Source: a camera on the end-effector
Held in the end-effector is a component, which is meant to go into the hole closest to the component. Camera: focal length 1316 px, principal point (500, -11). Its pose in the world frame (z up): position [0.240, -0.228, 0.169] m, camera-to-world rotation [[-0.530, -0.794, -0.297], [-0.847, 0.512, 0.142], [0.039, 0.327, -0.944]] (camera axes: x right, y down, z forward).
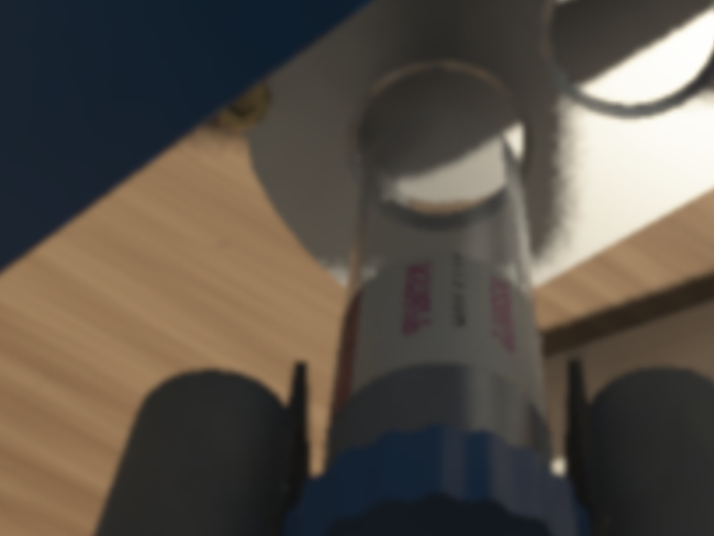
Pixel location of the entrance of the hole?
(439, 147)

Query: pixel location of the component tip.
(441, 176)

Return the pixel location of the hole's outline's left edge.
(356, 147)

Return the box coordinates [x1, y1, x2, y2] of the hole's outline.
[356, 71, 522, 221]

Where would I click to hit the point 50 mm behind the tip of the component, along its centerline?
(438, 488)

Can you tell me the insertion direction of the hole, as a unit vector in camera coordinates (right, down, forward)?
[-0.04, -0.33, 0.94]

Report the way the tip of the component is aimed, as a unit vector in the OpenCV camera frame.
[-0.04, -0.33, 0.94]

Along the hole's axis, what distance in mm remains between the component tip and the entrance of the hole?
8.6 mm

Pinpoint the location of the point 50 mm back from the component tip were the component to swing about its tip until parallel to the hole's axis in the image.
(439, 488)

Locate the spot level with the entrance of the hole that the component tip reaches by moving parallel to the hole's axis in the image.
(441, 142)

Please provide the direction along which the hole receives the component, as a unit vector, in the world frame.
[0.00, 0.00, -1.00]

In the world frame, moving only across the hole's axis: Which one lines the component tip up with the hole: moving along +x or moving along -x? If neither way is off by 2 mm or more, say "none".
none

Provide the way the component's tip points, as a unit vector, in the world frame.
[0.00, 0.00, -1.00]

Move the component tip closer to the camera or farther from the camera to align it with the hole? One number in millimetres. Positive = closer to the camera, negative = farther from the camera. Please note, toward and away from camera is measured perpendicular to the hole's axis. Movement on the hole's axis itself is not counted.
-0.7

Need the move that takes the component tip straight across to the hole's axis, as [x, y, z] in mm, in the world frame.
[-0.5, 0.6, 0.0]
